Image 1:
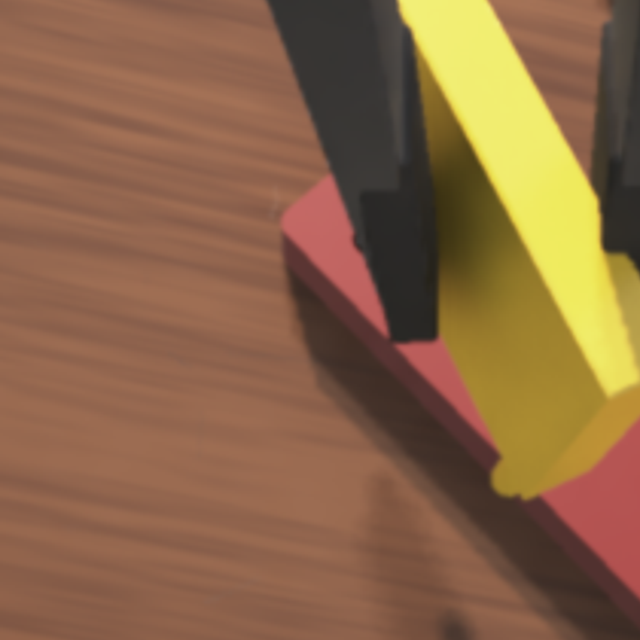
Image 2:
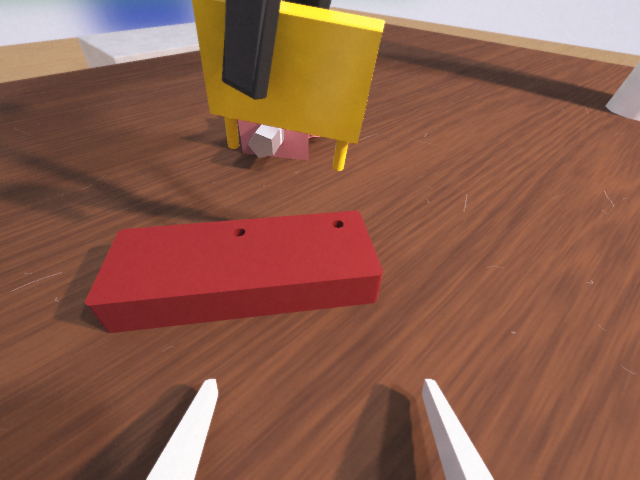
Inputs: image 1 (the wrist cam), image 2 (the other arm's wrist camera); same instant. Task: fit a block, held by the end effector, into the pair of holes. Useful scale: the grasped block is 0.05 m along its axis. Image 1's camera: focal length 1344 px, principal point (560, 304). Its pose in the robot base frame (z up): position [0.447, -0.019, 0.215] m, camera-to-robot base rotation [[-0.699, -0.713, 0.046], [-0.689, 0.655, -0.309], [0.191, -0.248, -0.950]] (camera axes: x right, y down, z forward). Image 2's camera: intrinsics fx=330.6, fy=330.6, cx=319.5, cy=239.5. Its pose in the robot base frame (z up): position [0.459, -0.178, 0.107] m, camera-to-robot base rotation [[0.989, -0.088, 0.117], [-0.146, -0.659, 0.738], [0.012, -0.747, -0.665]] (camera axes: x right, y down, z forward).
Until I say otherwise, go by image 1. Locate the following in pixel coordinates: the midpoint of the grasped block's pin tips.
(434, 337)
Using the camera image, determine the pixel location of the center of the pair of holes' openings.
(465, 338)
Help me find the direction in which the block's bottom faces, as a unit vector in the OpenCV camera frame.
[-0.25, 0.40, 0.88]
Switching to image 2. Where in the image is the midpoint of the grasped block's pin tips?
(285, 157)
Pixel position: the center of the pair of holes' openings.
(289, 228)
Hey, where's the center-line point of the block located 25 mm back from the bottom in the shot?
(287, 95)
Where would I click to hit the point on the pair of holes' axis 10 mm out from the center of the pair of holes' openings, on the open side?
(288, 209)
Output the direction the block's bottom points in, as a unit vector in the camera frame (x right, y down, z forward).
[-0.10, 0.64, 0.76]
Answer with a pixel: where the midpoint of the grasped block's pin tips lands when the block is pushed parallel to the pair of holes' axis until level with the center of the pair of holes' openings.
(288, 214)
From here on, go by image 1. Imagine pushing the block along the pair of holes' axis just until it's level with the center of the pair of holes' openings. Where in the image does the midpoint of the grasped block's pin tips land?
(415, 378)
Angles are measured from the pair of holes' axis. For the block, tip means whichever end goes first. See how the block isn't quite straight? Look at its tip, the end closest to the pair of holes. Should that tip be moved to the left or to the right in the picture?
Right
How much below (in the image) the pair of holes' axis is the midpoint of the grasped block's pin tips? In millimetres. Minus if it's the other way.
6.6
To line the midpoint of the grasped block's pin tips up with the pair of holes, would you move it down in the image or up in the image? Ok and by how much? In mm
6.6 mm up
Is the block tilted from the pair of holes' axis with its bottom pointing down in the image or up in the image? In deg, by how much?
9.3 deg down
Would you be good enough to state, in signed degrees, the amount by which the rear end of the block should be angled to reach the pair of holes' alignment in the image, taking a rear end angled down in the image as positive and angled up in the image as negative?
+9.3°
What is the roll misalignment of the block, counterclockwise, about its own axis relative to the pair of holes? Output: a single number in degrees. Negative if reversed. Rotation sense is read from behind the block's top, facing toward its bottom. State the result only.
-19.3
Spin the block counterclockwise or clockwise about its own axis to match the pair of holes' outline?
Counterclockwise
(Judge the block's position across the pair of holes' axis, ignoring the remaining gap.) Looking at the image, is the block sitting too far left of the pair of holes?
Yes
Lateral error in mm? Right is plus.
-7.3 mm
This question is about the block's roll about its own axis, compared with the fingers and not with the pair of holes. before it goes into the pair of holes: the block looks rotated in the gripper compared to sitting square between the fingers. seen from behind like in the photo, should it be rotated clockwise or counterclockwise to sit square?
clockwise
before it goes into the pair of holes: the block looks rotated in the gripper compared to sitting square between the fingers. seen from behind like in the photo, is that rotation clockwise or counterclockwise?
counterclockwise
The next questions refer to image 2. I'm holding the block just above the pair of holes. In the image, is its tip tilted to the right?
No
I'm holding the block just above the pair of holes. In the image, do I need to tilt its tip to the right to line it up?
Yes
